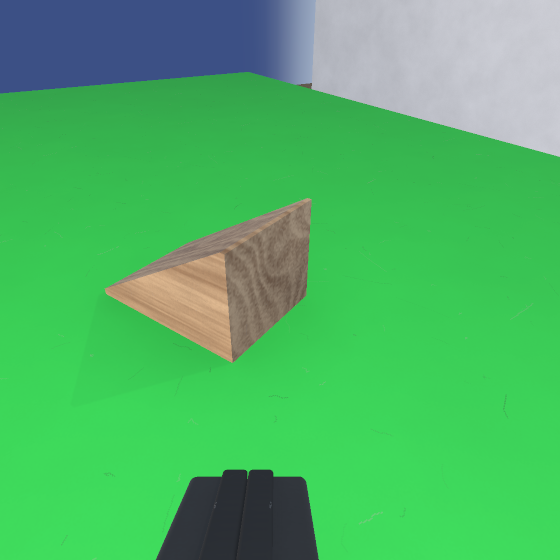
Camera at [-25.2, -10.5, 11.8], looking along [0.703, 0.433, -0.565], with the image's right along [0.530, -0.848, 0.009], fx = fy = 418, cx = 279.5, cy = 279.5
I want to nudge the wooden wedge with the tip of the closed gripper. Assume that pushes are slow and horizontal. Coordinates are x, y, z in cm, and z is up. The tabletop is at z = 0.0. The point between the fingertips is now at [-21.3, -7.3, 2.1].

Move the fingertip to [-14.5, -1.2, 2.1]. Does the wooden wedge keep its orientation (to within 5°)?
Yes.

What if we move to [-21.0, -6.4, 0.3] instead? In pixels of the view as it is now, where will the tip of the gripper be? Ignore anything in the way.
[230, 513]

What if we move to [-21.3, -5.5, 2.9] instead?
[185, 445]
